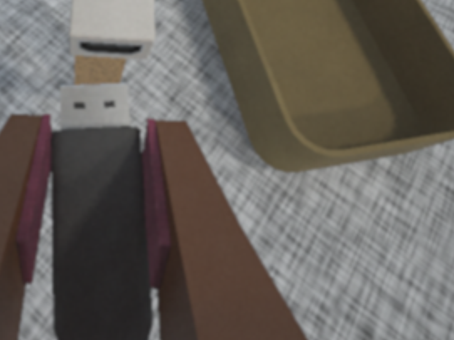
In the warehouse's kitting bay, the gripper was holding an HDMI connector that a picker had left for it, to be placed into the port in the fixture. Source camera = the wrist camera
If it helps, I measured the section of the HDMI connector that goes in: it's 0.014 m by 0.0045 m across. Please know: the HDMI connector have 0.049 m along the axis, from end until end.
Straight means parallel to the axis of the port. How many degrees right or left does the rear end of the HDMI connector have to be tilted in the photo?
5° left.
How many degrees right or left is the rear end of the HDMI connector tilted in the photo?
5° right.
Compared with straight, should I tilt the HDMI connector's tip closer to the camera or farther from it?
Farther from the camera.
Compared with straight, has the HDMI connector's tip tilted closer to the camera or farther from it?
Closer to the camera.
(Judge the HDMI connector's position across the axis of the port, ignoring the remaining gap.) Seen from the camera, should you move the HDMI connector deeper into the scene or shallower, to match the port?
Deeper
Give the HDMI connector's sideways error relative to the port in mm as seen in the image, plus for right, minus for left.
-3.3 mm
